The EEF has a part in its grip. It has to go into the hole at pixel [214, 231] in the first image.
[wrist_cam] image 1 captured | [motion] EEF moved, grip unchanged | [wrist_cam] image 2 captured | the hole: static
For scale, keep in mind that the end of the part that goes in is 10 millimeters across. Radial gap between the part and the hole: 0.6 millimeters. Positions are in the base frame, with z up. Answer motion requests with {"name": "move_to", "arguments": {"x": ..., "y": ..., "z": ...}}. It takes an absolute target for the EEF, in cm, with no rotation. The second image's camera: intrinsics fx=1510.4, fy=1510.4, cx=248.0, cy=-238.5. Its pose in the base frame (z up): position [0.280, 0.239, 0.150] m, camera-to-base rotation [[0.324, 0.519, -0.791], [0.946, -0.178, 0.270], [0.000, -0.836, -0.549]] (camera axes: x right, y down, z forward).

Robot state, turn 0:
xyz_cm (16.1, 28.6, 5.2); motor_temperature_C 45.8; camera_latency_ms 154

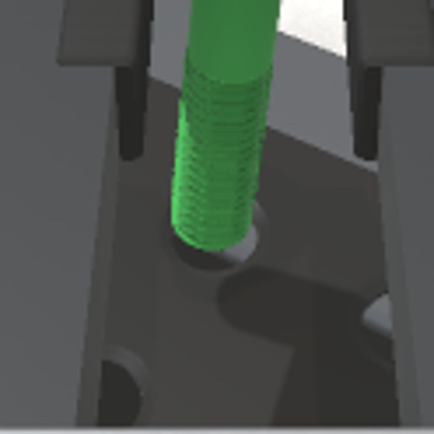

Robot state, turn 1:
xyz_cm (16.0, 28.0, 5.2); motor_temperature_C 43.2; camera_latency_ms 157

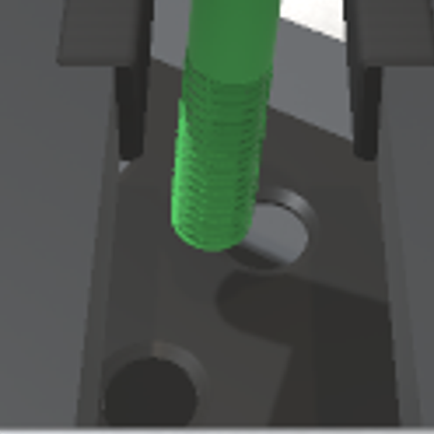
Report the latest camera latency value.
157 ms
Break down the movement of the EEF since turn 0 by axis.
(-0.1, -0.6, 0.0)
